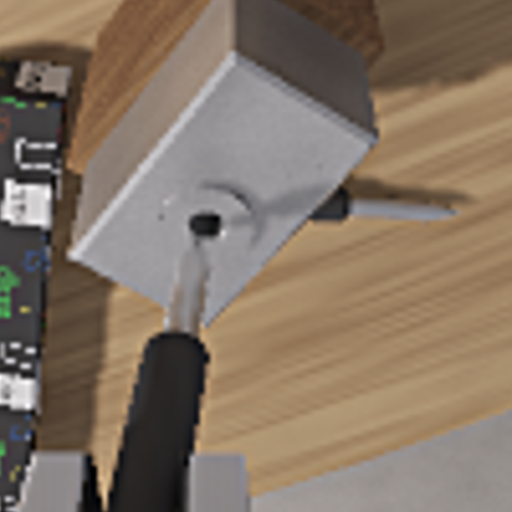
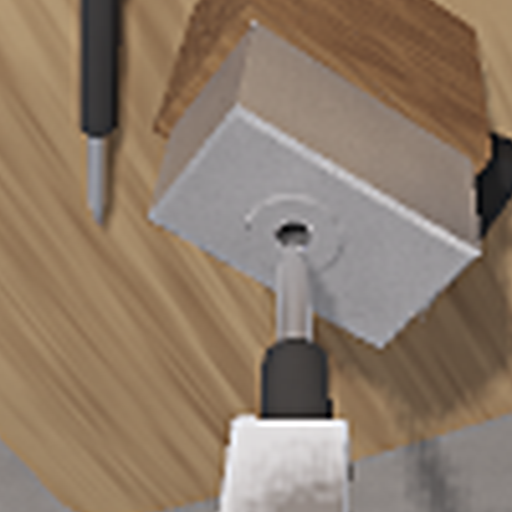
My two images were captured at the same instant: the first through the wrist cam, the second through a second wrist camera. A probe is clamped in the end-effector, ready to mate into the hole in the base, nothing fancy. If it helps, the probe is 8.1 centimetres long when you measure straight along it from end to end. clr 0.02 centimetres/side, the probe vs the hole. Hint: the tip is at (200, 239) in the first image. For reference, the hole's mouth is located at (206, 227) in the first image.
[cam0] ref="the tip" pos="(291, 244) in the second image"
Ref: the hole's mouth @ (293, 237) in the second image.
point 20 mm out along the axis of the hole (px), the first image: (203, 309)
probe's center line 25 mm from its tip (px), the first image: (180, 333)
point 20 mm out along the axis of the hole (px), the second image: (283, 318)
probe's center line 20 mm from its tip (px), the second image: (293, 319)
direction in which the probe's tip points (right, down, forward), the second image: [-0.11, -0.40, 0.91]
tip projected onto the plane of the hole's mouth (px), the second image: (292, 232)
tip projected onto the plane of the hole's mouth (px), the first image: (200, 227)
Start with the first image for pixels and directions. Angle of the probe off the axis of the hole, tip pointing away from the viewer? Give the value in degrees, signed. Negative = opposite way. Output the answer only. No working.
5
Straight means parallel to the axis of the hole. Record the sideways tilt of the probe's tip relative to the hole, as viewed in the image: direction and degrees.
Right, 5°
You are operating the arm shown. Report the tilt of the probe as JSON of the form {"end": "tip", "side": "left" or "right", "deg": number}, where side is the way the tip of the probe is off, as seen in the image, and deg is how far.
{"end": "tip", "side": "right", "deg": 5}
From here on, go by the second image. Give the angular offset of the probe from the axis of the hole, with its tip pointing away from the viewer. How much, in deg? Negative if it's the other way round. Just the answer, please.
5
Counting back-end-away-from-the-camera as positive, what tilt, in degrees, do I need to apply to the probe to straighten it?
5 degrees
